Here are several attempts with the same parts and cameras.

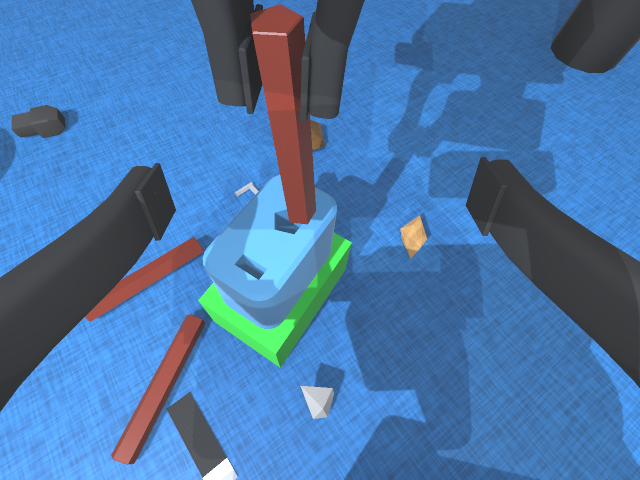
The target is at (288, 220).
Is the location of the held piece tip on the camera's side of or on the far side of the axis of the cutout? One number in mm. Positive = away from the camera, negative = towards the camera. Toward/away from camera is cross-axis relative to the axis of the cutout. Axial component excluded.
-3.3
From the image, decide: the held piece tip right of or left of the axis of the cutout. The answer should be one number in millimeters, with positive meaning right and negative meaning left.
5.1
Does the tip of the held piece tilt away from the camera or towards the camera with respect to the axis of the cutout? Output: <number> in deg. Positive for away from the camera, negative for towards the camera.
0
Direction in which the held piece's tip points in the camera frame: [0.04, 0.47, 0.88]

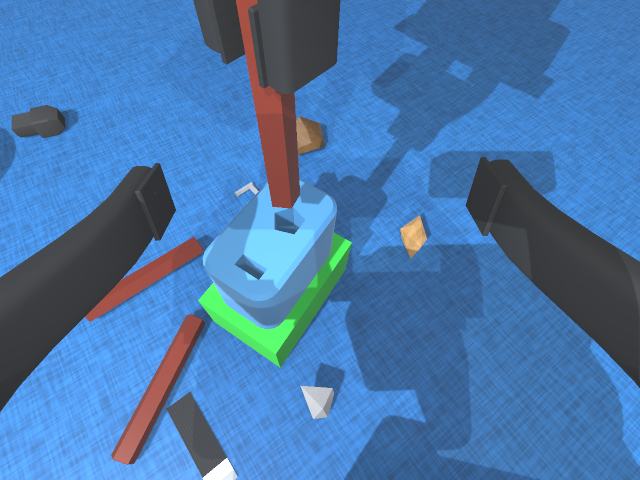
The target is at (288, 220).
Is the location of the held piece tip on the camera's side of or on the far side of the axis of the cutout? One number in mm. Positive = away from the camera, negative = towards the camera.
-1.2
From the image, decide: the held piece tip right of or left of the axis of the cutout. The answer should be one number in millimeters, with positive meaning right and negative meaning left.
-1.0
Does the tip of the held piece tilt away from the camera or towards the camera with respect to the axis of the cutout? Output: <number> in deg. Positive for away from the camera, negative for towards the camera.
-1
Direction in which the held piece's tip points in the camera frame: [0.00, 0.50, 0.87]

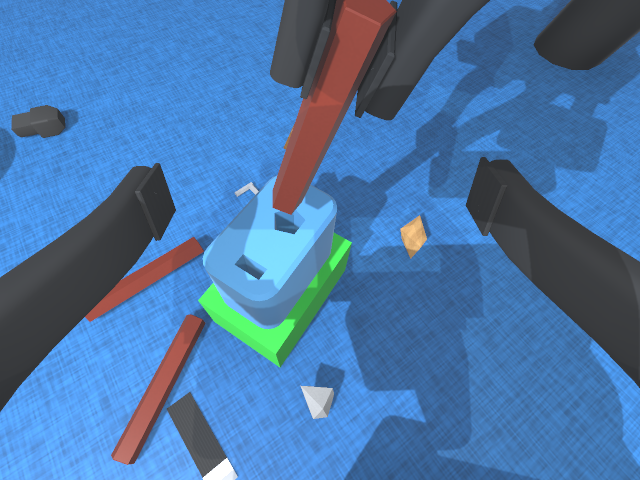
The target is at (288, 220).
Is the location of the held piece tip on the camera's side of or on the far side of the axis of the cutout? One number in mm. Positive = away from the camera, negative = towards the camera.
-3.6
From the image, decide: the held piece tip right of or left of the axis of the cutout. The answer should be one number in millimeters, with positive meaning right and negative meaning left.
-0.6
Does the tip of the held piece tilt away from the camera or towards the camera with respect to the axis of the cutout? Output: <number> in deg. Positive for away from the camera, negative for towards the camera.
5
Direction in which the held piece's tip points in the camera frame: [-0.28, 0.40, 0.87]

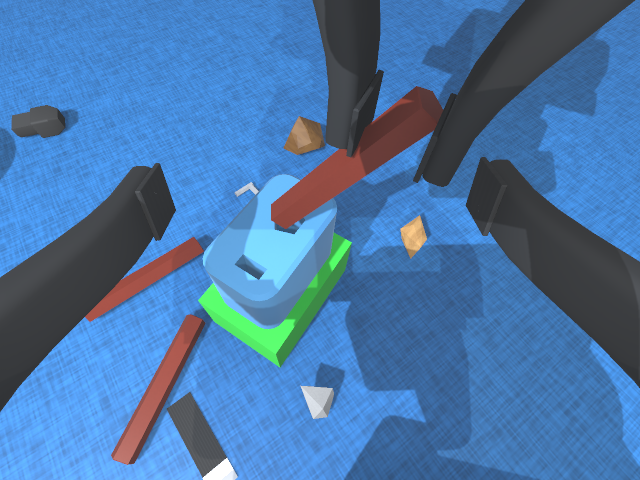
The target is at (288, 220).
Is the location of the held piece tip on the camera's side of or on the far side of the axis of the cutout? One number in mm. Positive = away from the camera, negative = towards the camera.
-0.6
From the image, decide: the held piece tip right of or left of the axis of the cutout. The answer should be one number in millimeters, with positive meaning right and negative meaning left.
-2.8
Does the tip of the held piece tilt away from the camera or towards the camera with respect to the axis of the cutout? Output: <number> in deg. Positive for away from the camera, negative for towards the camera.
10
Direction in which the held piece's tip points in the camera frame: [-0.59, 0.32, 0.74]

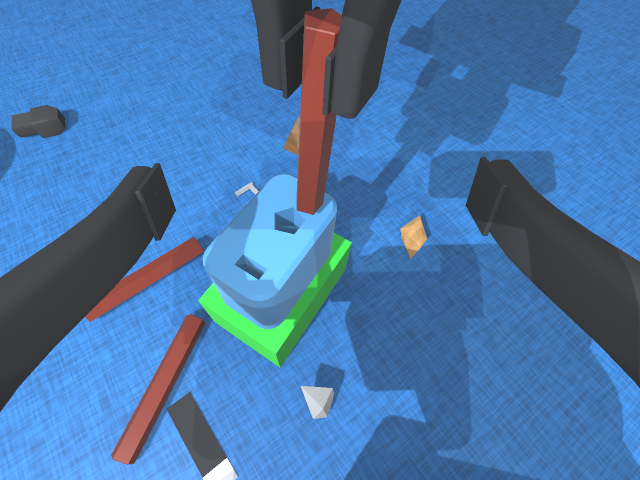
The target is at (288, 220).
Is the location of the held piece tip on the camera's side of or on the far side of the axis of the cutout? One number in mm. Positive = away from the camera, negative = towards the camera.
5.2
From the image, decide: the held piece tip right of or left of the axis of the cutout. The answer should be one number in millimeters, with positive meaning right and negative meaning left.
8.5
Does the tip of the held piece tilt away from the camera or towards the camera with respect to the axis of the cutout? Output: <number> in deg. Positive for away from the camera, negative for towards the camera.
-1
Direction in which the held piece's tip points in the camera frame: [-0.07, 0.50, 0.86]

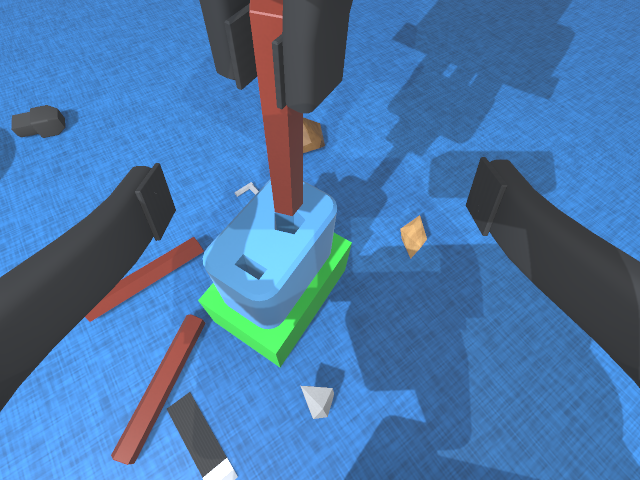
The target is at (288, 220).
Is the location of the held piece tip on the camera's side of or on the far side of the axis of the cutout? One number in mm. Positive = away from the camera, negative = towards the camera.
0.0
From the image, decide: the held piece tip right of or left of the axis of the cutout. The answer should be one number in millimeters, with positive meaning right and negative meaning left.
0.0
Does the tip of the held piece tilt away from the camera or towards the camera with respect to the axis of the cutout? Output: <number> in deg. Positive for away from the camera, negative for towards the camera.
0
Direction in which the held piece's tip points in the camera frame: [-0.03, 0.48, 0.88]

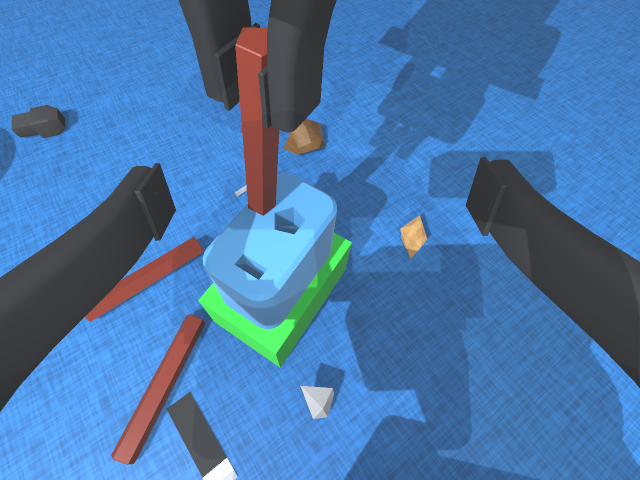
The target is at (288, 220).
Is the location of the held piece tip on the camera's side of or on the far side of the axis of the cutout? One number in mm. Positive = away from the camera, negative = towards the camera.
9.5
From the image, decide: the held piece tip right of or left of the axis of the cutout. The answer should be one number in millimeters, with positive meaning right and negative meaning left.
-10.4
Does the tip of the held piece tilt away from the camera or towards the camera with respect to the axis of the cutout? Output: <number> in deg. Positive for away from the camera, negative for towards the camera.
3
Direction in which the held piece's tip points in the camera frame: [-0.13, 0.45, 0.89]

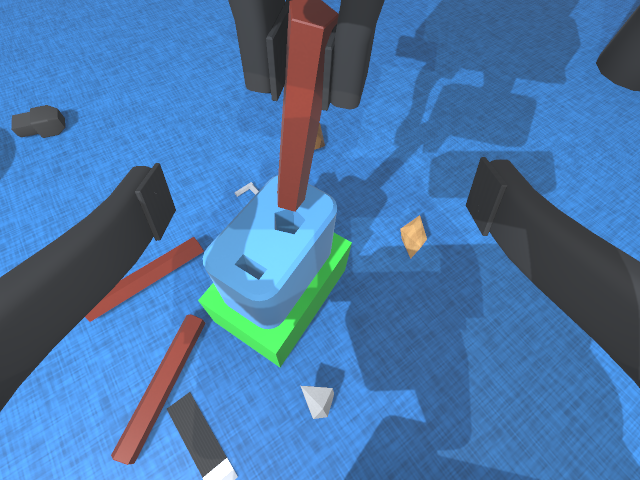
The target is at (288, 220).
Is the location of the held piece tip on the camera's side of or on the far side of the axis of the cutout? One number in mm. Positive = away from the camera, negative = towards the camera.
3.9
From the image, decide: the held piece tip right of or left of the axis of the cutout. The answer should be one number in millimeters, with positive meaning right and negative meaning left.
1.0
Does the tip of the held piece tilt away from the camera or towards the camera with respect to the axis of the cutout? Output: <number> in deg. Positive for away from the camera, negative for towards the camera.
2
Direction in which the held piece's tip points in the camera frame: [-0.13, 0.46, 0.88]
